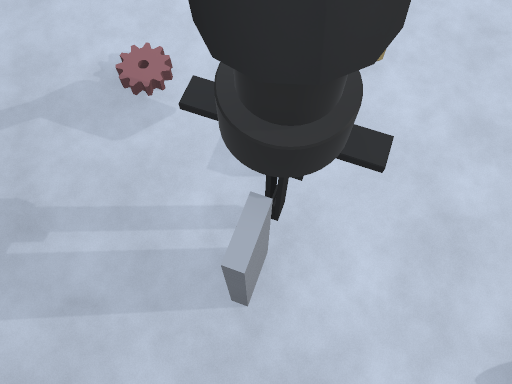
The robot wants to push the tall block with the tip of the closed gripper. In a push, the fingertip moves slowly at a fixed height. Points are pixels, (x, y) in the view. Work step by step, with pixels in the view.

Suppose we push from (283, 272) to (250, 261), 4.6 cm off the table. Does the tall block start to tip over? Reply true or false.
Center of mass: (248, 257)
The push is 4.6 cm up, and the edge of the base is 0.6 cm past the center of mass.
Tipping takes table friction over about 0.1, and most tables have more.
Answer: true
